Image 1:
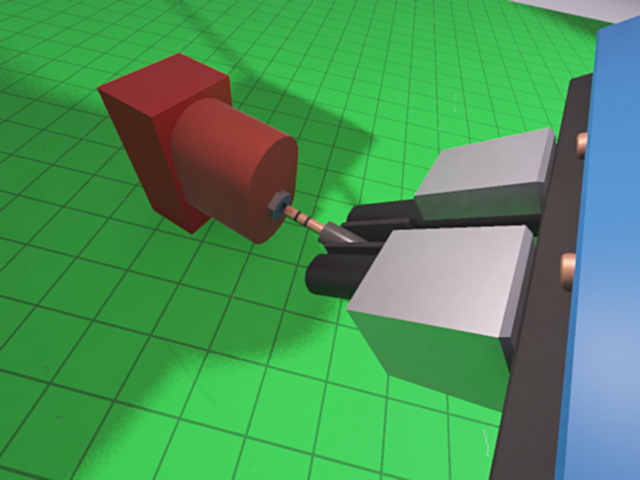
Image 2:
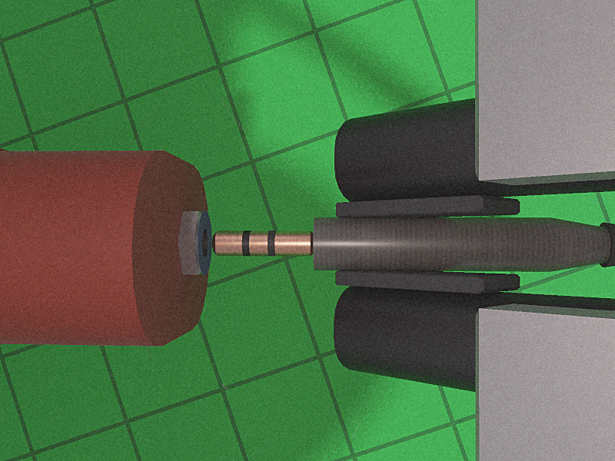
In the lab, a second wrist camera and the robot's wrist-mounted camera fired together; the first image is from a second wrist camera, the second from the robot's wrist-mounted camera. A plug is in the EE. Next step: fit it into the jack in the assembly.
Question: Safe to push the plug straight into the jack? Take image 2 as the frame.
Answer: Yes. It's lined up and straight, so guide it straight in.
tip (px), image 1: [285, 209]
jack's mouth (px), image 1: [282, 207]
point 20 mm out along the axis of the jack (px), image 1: [338, 238]
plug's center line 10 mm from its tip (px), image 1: [312, 225]
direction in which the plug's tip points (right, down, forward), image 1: [-0.84, -0.48, 0.23]
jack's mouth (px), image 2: [205, 242]
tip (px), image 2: [213, 243]
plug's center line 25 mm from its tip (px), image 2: [395, 244]
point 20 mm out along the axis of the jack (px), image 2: [349, 243]
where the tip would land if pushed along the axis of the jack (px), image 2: [205, 243]
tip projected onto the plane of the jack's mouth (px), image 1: [282, 207]
